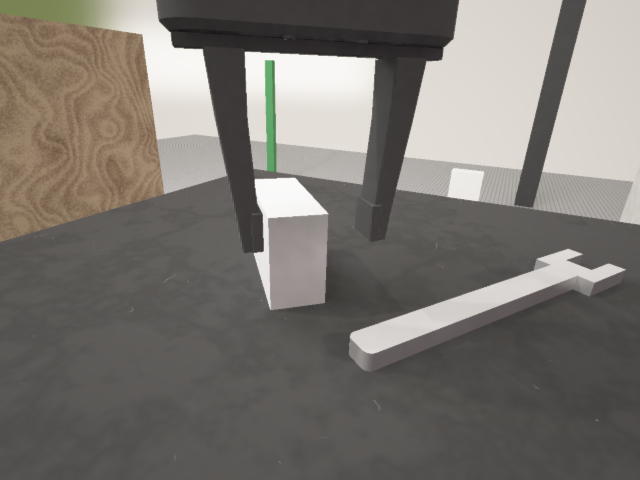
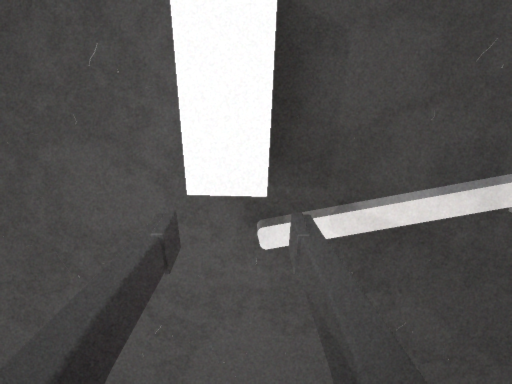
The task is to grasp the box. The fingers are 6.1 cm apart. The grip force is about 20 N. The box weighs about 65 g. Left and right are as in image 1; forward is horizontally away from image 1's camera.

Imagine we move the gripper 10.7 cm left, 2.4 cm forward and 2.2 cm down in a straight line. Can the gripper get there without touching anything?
No.
